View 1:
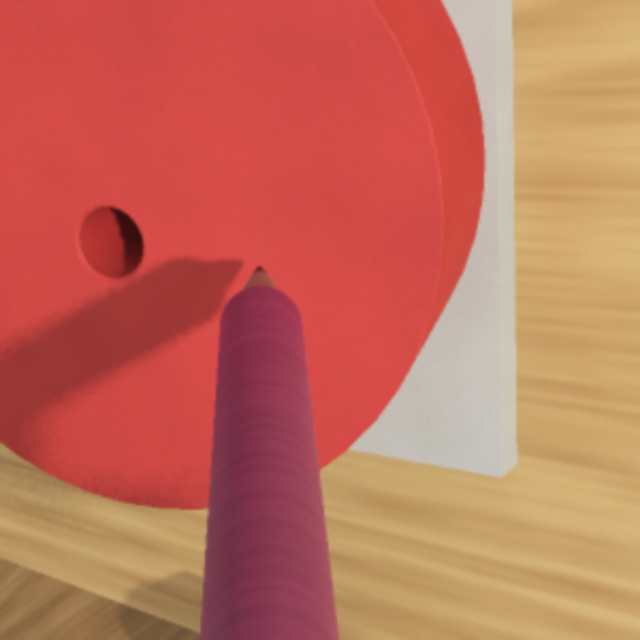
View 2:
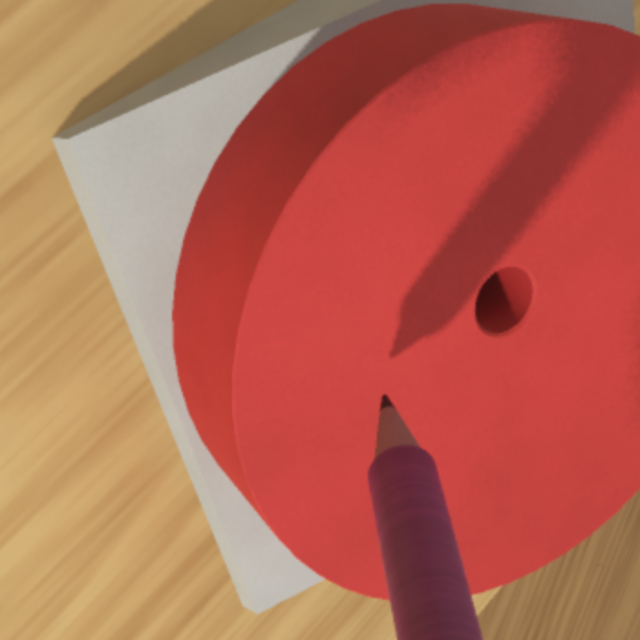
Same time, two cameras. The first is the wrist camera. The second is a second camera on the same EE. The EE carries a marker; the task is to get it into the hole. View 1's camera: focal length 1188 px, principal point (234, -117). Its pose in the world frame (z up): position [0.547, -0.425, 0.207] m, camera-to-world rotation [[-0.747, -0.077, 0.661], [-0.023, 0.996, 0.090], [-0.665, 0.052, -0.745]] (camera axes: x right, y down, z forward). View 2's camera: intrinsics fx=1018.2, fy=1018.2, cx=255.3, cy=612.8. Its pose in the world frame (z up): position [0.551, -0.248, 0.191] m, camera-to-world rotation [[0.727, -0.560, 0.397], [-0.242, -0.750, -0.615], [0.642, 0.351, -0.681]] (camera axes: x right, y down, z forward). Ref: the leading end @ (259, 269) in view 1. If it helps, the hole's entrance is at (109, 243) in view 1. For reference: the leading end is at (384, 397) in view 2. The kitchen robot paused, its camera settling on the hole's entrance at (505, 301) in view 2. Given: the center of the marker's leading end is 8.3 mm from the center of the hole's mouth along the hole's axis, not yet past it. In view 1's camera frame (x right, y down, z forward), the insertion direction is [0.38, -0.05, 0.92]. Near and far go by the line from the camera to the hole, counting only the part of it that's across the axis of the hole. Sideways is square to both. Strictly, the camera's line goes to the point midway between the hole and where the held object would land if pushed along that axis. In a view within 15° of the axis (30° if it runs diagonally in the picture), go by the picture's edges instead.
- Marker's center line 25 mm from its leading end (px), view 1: (261, 326)
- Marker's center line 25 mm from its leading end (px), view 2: (402, 474)
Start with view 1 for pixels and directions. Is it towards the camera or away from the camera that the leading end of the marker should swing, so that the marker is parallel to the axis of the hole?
Towards
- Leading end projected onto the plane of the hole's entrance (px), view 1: (276, 252)
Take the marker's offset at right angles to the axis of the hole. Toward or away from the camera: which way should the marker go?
Away from the camera
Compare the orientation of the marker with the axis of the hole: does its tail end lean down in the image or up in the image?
Down
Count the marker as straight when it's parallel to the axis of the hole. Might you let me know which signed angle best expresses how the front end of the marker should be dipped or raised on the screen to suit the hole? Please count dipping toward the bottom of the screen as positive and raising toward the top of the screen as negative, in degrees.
+12°
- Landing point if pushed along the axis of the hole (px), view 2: (365, 381)
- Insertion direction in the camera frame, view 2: [-0.37, -0.53, 0.76]
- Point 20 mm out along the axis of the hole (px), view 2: (566, 333)
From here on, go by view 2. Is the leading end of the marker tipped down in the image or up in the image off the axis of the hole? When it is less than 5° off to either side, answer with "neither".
Up
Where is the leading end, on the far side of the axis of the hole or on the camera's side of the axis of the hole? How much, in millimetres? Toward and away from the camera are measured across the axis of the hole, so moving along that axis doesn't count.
18.6 mm to the camera's side
